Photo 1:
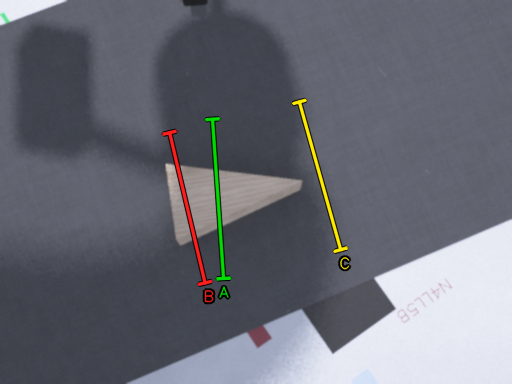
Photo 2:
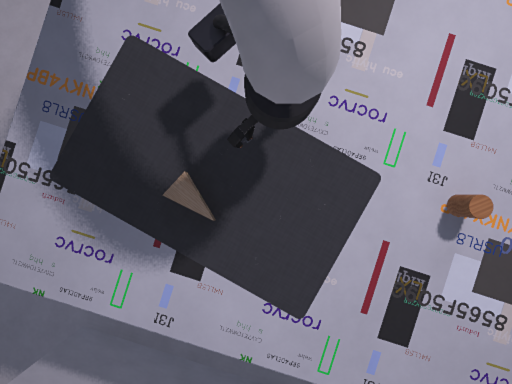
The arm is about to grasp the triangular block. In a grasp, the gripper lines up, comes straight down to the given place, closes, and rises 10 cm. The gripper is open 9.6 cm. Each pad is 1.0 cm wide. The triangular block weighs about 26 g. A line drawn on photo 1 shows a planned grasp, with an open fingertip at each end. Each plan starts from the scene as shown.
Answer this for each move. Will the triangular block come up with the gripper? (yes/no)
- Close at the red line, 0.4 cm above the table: yes
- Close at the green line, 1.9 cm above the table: yes
